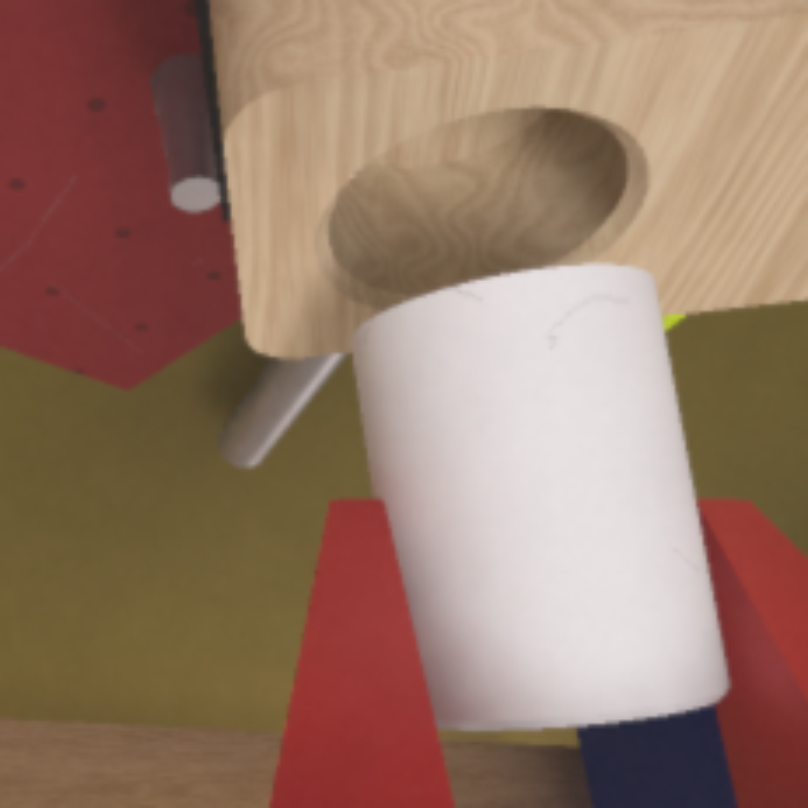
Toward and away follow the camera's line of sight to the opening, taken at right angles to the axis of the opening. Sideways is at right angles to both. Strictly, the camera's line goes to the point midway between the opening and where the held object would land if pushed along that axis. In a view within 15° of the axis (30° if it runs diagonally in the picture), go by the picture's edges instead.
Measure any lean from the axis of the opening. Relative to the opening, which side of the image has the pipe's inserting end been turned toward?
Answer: Right
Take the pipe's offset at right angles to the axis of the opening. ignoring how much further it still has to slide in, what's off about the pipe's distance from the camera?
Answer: it's too close
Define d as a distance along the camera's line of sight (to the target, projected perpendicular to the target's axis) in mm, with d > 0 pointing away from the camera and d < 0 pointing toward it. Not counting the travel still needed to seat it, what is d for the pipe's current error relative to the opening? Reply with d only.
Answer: -1
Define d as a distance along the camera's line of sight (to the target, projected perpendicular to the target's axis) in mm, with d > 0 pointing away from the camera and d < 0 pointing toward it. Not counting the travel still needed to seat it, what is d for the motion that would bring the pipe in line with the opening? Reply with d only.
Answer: 1
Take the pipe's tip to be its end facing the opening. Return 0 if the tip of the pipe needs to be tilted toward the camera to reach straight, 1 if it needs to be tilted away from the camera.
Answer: 1
